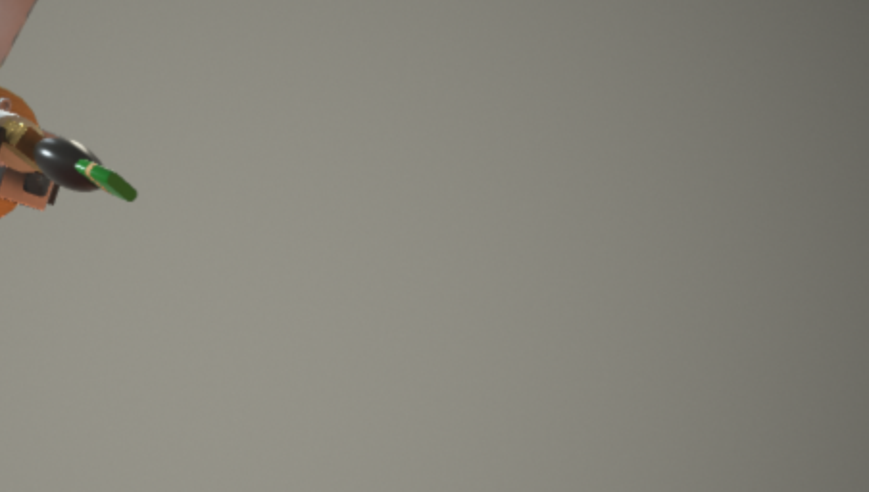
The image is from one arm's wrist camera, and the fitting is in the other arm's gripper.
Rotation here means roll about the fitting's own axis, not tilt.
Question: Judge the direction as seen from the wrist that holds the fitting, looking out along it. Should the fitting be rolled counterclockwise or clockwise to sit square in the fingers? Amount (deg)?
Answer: Clockwise, 17 degrees
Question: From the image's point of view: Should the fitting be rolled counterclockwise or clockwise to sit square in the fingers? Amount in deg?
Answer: Counterclockwise, 17 degrees
